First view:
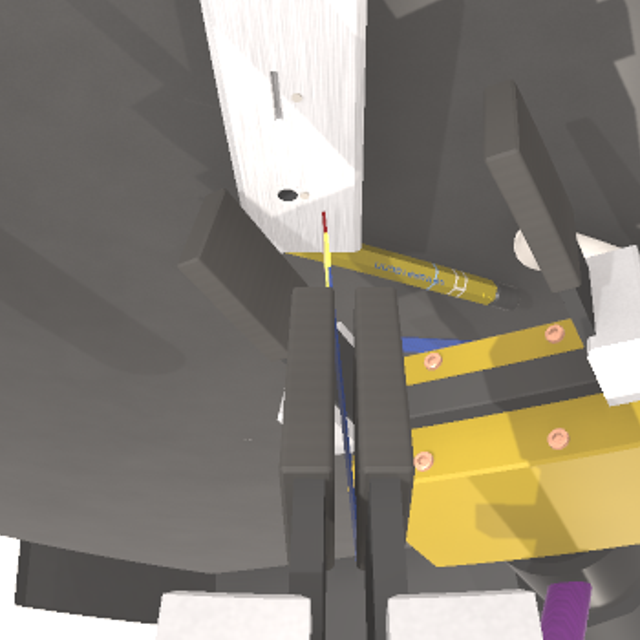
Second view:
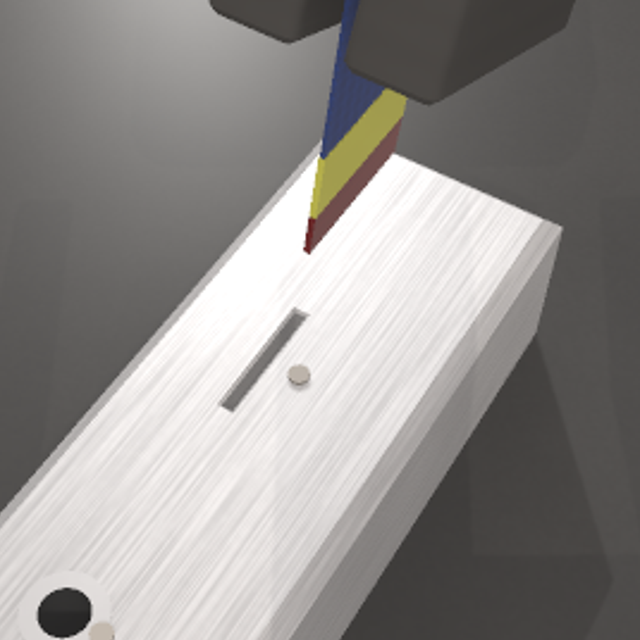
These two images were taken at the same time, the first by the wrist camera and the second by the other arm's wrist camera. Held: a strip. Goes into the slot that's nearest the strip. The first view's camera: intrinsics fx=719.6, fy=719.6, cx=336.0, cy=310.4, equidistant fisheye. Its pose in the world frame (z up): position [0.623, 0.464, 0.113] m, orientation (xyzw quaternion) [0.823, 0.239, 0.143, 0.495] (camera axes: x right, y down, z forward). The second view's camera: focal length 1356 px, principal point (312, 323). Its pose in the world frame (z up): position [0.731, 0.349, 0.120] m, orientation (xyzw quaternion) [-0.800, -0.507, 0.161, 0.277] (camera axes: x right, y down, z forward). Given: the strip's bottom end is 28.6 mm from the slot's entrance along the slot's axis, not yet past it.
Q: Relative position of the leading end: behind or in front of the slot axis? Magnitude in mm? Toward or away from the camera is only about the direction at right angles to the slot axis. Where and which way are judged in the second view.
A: In front, 6.4 mm

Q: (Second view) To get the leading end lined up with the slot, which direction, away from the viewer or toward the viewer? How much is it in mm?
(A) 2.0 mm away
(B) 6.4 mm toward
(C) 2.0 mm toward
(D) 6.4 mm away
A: D
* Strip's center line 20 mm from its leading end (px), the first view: (335, 345)

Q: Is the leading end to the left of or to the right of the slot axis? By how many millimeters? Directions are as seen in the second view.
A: Right, 6.6 mm

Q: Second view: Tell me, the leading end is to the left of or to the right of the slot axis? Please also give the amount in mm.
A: Right, 6.6 mm
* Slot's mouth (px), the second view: (264, 358)
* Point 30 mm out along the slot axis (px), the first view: (267, 232)
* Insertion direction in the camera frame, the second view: [-0.02, 0.61, 0.79]
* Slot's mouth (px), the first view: (276, 97)
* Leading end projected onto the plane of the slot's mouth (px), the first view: (325, 104)
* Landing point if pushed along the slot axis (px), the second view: (335, 418)
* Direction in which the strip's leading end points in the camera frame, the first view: [-0.10, -0.88, 0.46]

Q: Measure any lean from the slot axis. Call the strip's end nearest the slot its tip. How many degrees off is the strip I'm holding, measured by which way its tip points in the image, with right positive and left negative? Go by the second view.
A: -5°

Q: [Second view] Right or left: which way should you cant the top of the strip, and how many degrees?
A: Left, 5 degrees
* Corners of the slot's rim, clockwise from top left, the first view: (270, 72), (277, 72), (282, 120), (276, 120)

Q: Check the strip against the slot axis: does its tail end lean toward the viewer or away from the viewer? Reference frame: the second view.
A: Toward
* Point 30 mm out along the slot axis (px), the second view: (262, 121)
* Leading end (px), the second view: (350, 200)
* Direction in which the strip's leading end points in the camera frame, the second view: [-0.10, 0.56, 0.82]
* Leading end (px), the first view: (324, 233)
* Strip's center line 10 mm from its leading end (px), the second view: (369, 104)
